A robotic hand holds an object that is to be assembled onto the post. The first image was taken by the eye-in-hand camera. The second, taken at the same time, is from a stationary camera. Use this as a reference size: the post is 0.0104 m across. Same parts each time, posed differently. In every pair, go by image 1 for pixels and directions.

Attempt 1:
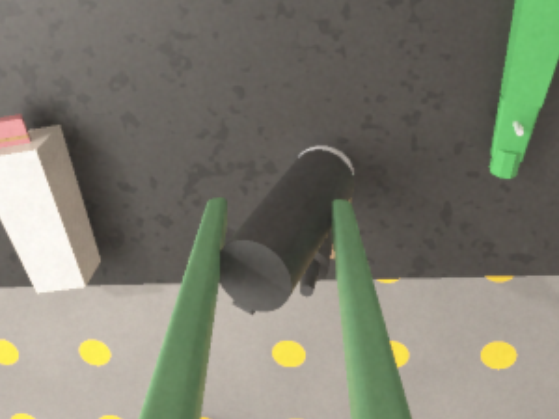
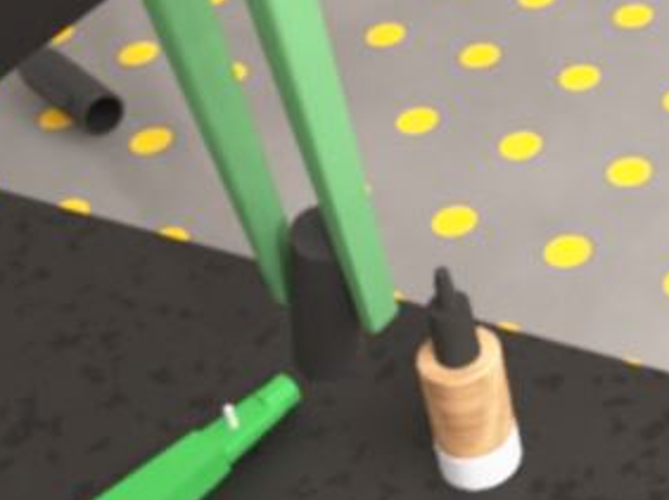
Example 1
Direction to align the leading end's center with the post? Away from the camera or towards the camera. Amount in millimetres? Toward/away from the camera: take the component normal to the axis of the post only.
away, 31.7 mm

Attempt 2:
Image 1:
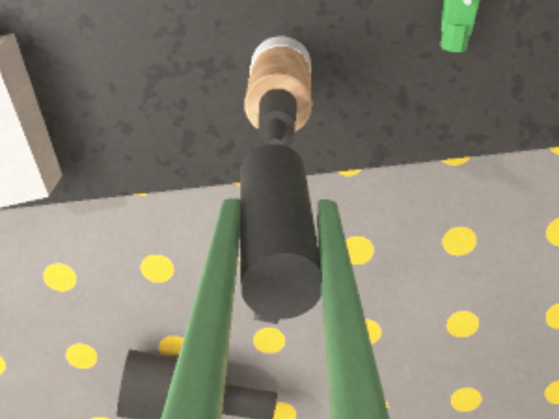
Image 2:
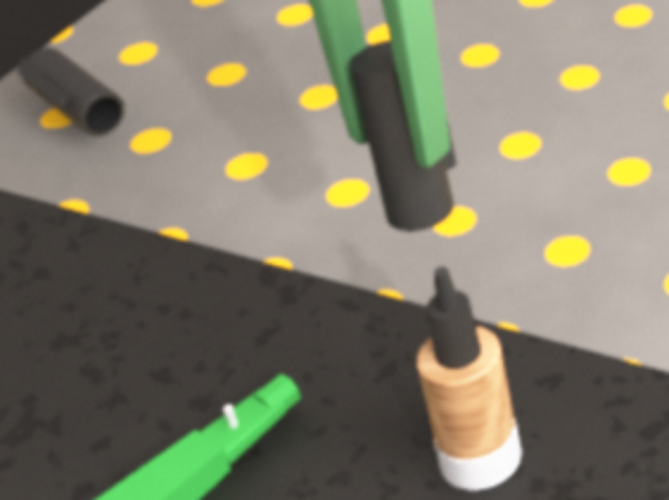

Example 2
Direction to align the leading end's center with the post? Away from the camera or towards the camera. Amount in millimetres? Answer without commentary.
away, 2.1 mm

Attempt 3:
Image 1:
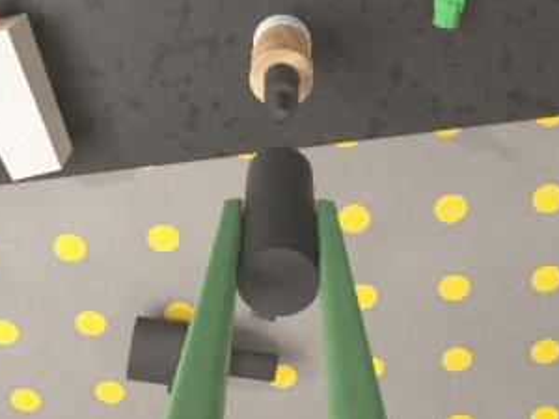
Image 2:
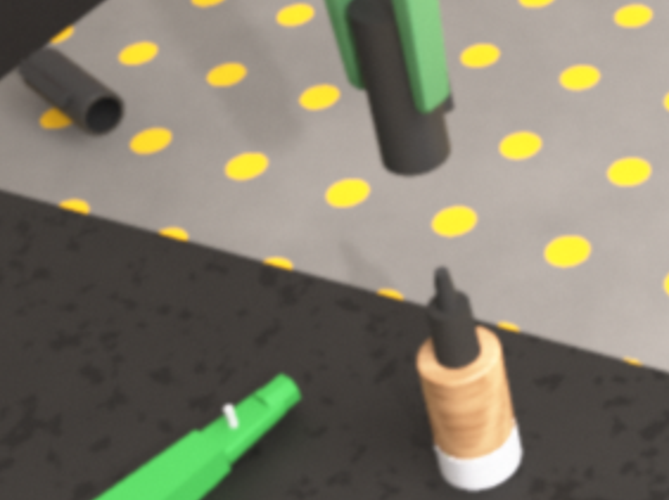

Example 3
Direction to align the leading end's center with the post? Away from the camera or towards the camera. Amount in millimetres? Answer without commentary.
0.0 mm

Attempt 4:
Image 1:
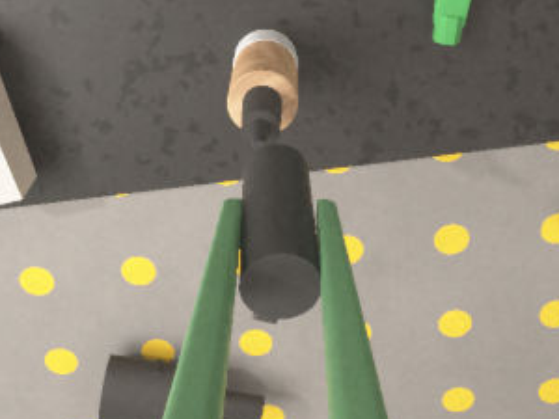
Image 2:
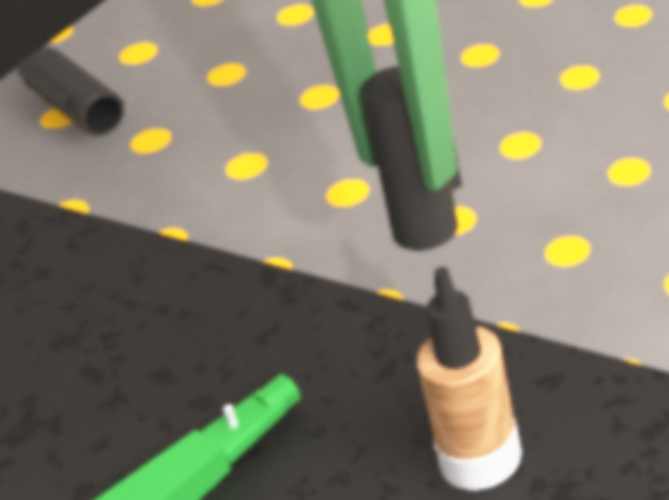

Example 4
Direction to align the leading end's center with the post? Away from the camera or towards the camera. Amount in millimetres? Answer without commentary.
towards, 1.5 mm

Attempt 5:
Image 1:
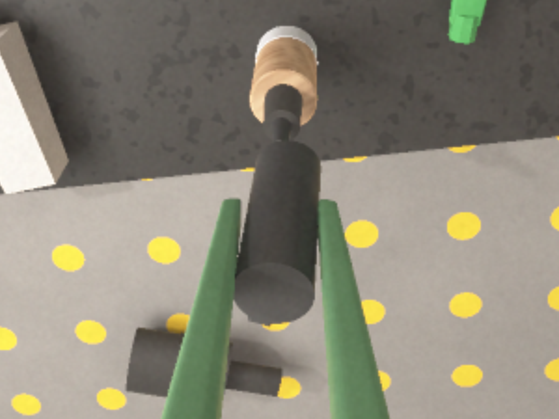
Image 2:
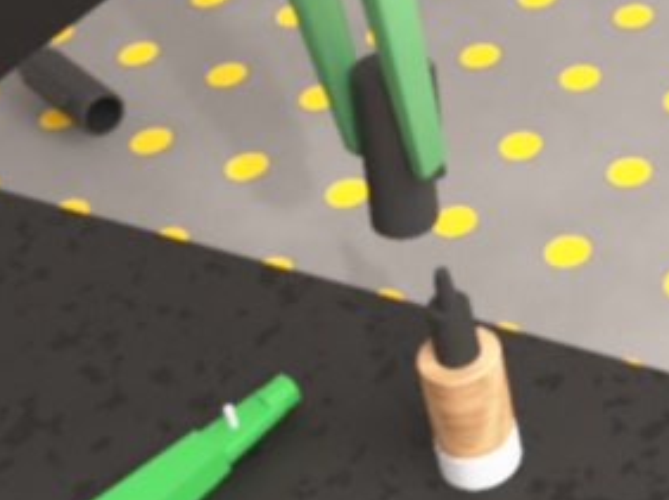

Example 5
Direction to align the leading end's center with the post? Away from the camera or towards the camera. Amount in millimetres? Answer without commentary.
away, 4.6 mm

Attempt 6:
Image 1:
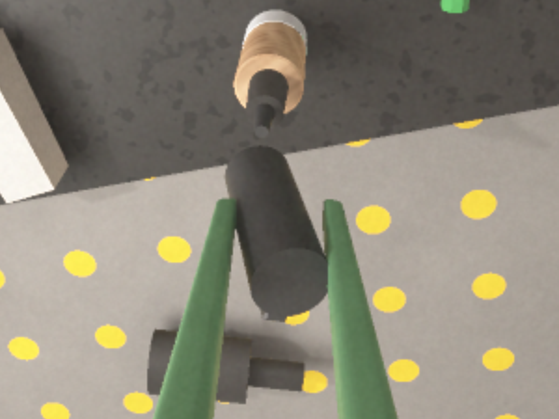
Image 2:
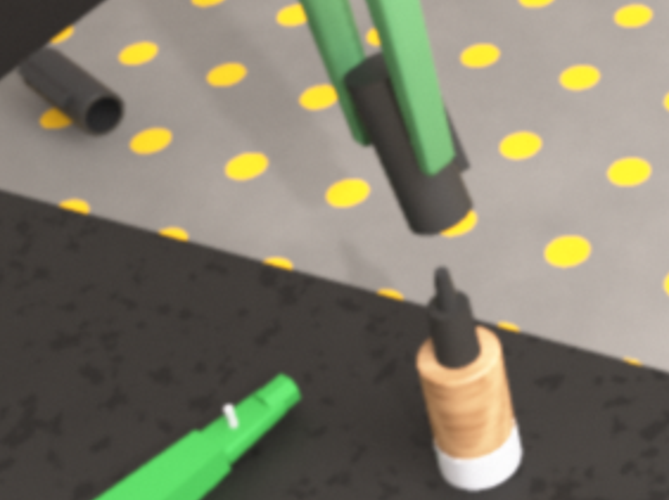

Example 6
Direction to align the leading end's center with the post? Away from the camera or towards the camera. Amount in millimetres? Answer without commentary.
towards, 3.1 mm
